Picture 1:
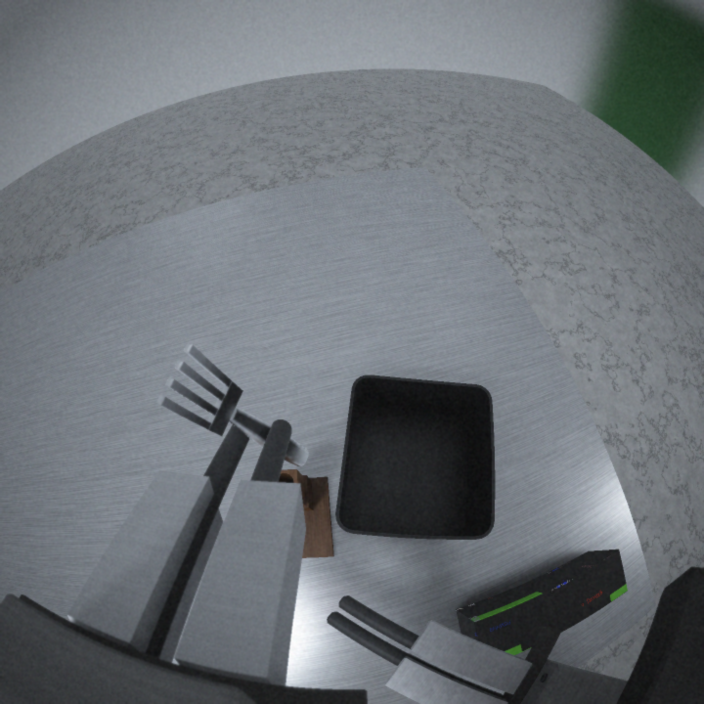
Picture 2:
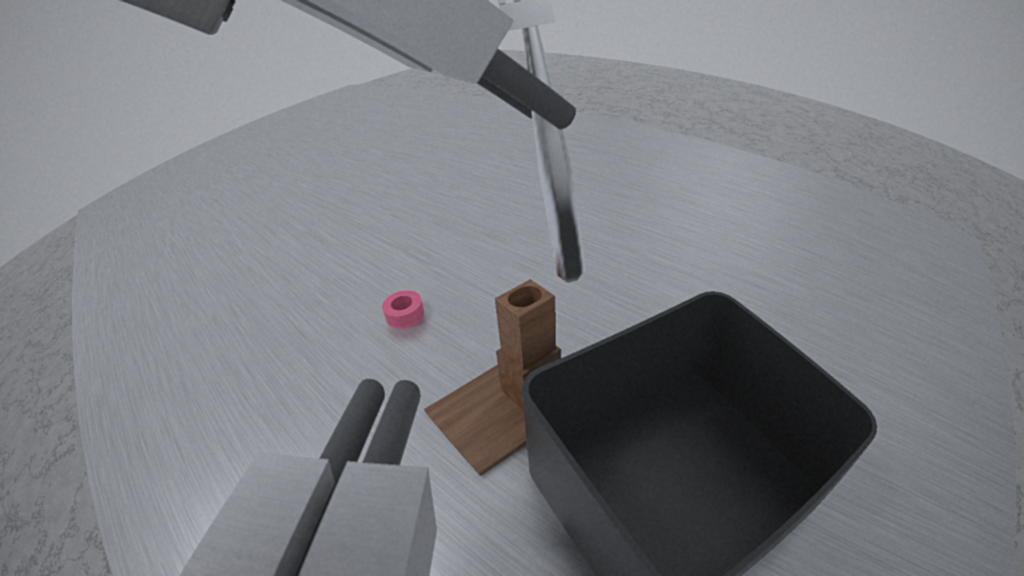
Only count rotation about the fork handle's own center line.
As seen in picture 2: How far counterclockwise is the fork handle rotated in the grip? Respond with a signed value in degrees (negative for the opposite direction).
-21
